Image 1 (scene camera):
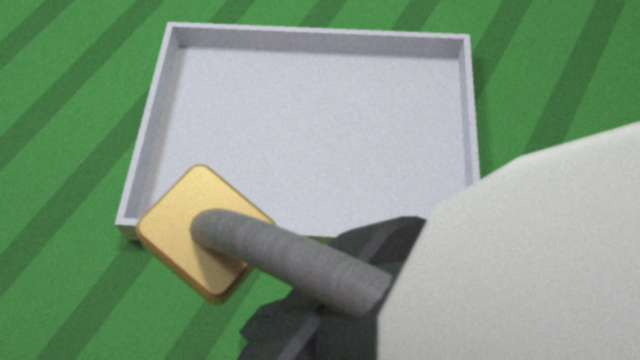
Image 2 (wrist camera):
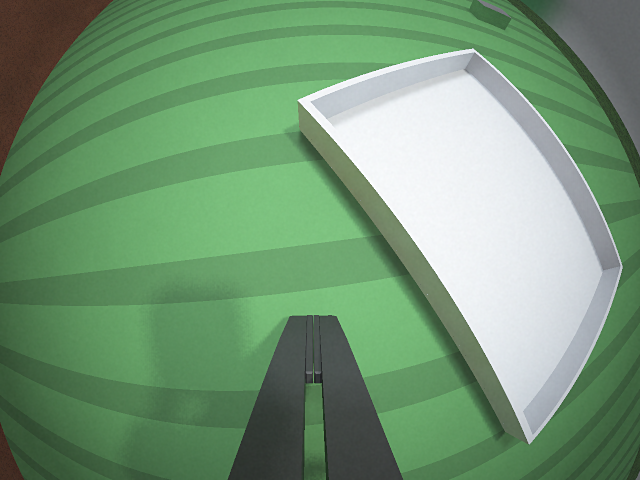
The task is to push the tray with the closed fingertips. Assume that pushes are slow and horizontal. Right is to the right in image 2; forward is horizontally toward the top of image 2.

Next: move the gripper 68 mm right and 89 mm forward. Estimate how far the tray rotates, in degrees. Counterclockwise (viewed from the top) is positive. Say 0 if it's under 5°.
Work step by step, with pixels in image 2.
The push goes from (313, 319) to (441, 136).
In image 2, it goes mostly up.
The center of mass is at (516, 209).
The push's line passes left of the center of mass.
Pushing up, left of the center of mass, turns it clockwise.
Answer: -27
